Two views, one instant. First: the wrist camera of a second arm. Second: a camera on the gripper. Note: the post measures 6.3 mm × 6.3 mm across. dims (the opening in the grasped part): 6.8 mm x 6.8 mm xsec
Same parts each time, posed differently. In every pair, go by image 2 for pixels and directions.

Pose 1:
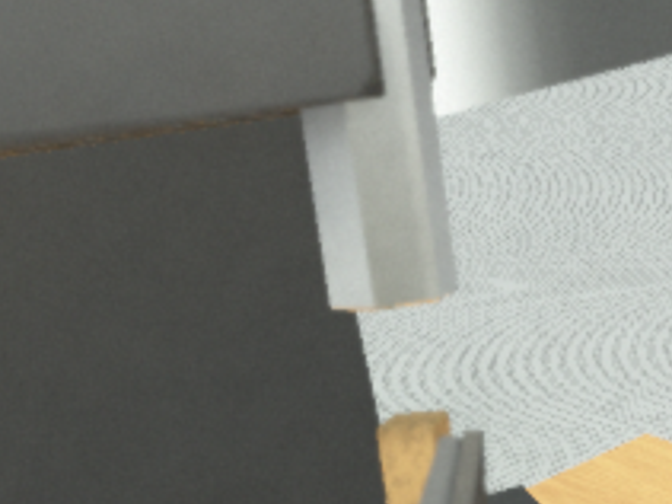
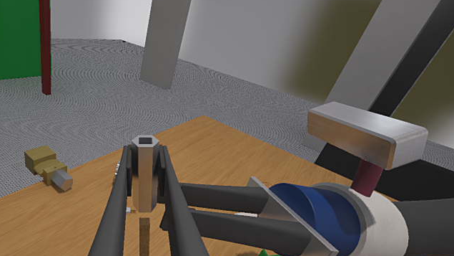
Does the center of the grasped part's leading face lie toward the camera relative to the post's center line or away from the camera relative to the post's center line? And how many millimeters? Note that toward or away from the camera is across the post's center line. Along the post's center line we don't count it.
0 mm

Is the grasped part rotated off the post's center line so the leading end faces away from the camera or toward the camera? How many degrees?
0°

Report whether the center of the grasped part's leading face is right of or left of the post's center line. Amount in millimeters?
0 mm

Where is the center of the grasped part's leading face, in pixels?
[144, 205]

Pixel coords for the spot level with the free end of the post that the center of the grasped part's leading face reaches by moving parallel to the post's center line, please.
[144, 221]

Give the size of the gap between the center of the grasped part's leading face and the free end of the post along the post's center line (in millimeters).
13 mm

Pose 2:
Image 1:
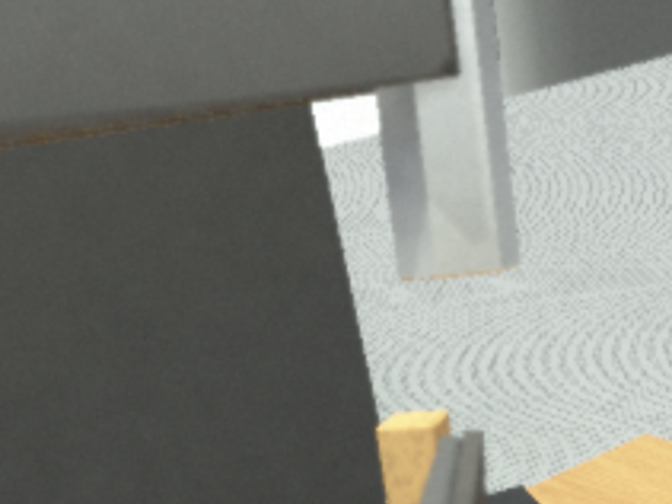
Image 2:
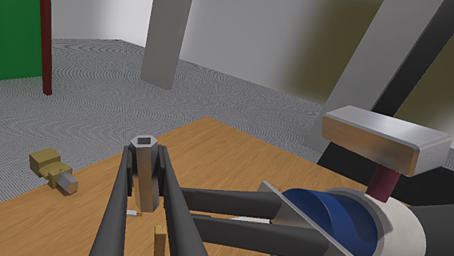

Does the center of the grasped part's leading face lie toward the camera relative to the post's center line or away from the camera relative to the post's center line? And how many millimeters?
away, 5 mm

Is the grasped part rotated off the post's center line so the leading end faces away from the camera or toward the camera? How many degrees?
0°

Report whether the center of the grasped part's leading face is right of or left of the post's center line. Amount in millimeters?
left, 8 mm

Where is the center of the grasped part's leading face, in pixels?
[147, 205]

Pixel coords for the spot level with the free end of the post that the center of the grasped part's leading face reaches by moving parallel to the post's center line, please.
[147, 222]

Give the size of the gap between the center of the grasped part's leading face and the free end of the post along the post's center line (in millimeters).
14 mm

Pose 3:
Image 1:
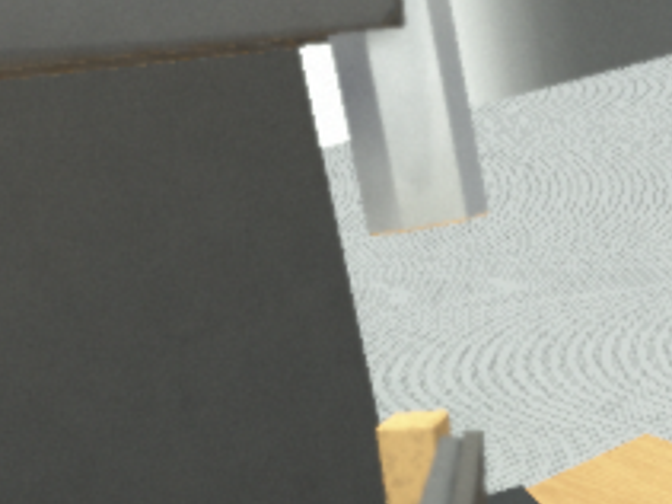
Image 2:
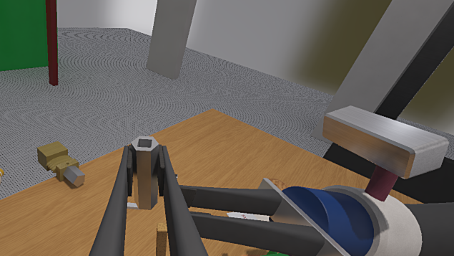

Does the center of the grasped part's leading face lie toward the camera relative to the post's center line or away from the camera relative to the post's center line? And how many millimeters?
away, 1 mm

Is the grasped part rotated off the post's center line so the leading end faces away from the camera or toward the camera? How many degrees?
away, 4°

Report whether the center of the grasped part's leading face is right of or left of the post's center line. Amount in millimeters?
left, 10 mm

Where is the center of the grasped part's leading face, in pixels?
[145, 201]

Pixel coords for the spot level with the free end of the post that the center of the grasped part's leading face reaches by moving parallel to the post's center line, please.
[145, 224]

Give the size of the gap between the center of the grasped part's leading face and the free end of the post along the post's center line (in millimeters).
19 mm

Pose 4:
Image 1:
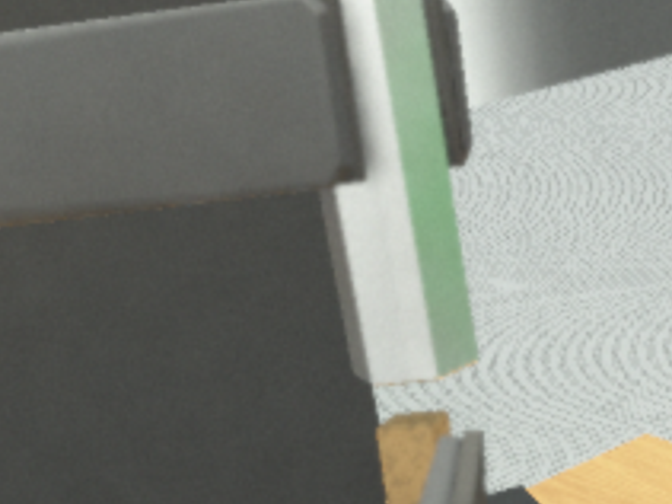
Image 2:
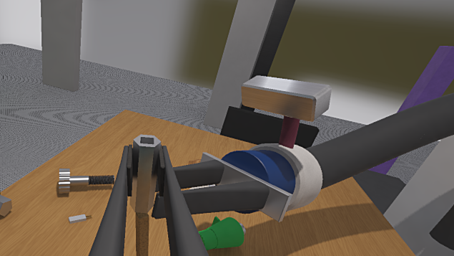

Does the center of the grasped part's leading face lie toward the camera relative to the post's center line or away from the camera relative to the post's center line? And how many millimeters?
away, 1 mm

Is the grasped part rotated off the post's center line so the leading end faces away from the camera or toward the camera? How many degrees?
toward, 1°

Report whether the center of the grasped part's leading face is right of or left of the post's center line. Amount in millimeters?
0 mm

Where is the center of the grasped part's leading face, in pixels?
[141, 205]

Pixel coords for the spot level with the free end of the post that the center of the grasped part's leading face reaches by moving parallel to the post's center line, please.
[141, 212]

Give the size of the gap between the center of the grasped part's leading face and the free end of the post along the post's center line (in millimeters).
5 mm

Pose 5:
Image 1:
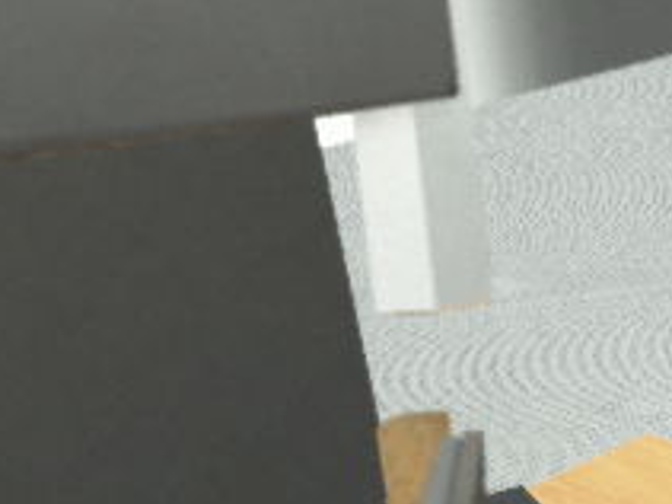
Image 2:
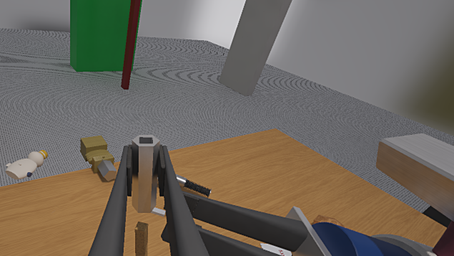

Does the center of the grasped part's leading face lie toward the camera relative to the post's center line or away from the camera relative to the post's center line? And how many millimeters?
away, 4 mm

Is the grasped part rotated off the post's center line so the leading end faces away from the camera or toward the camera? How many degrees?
toward, 1°

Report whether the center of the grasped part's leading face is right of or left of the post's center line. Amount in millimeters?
right, 1 mm

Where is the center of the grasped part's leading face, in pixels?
[144, 205]

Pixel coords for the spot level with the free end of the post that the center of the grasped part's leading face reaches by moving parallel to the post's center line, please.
[143, 220]

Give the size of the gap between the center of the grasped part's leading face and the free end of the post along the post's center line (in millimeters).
12 mm

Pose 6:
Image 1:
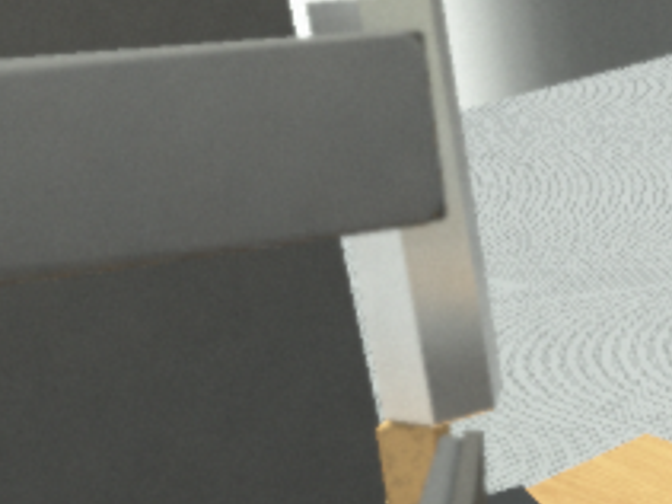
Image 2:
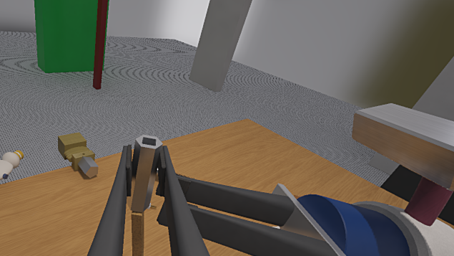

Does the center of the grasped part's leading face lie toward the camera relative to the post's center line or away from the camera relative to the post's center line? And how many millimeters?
away, 4 mm

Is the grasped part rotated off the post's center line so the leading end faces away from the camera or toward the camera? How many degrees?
away, 1°

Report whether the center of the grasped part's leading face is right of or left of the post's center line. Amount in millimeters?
0 mm

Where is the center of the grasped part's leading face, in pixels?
[137, 204]

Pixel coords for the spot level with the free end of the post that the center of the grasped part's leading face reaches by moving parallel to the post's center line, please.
[137, 205]

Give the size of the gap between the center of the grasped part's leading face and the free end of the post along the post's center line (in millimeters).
1 mm
